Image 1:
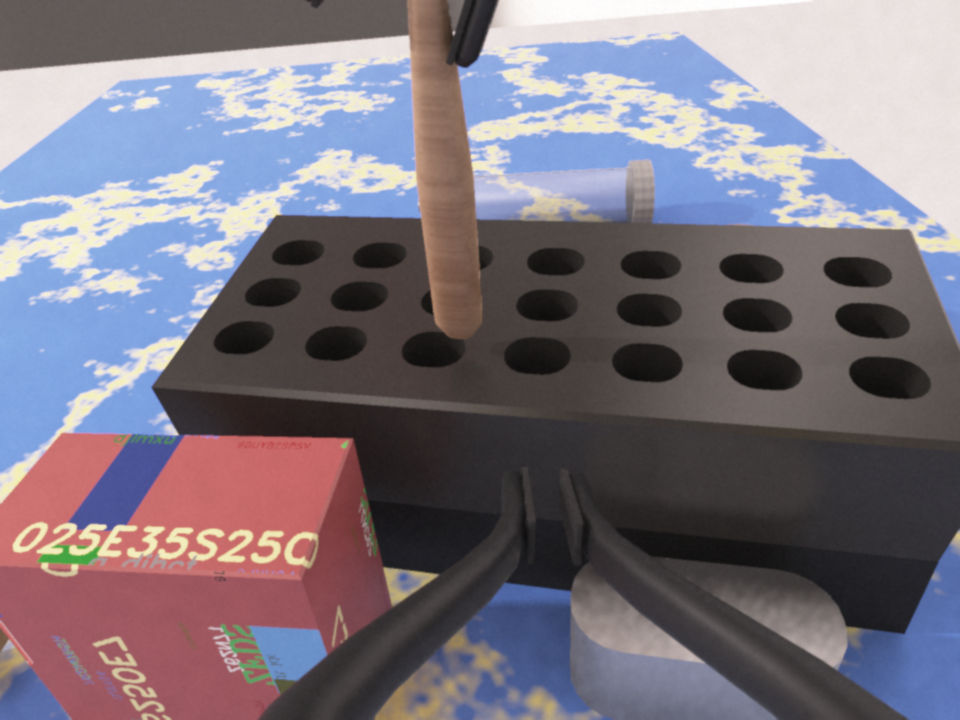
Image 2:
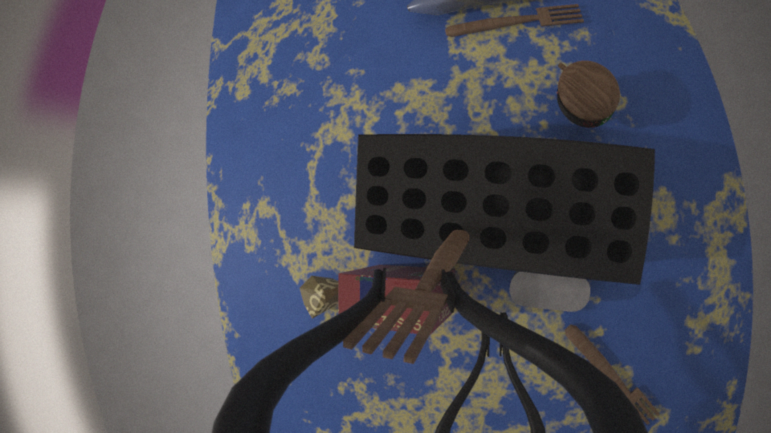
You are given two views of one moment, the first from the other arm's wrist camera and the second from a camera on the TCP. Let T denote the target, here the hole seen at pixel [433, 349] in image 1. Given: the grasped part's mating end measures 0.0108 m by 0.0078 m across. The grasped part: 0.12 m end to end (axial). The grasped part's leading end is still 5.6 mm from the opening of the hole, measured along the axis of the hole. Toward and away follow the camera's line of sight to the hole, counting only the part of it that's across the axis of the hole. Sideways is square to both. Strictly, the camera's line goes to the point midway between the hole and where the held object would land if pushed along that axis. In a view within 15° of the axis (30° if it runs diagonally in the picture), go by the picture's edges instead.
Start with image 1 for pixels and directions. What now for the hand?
Swing the grasped part's rear end 6° to the far side, pivoting on its leading end. Move the grasped part 7 mm left and 2 mm to the far side. Then push it straight in.

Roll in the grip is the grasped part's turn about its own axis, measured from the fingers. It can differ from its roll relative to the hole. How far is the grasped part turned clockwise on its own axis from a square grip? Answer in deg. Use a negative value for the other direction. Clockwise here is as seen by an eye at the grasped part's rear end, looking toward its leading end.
-2

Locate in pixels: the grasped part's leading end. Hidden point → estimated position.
[459, 331]

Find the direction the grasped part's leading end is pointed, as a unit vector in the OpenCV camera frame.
[0.05, 0.66, 0.75]

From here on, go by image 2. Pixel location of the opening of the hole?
[451, 233]

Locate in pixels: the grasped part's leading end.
[461, 235]

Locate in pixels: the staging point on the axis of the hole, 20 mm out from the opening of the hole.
[442, 238]

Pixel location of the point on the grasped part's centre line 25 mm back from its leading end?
[452, 247]

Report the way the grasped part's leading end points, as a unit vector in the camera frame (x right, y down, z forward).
[0.37, -0.19, 0.91]

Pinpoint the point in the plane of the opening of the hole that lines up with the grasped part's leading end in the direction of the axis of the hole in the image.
[463, 233]

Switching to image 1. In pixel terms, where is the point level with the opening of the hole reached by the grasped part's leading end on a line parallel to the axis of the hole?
[462, 349]

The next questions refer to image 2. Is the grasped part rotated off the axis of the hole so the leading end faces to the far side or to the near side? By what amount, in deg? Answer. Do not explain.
0°

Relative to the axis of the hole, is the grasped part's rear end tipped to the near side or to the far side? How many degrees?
0°

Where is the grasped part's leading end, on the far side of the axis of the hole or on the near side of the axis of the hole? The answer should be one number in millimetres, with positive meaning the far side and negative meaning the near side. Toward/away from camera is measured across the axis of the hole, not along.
-6

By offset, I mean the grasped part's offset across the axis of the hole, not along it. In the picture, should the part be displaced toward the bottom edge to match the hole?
No

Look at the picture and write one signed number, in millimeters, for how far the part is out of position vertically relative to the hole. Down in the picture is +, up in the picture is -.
+4 mm
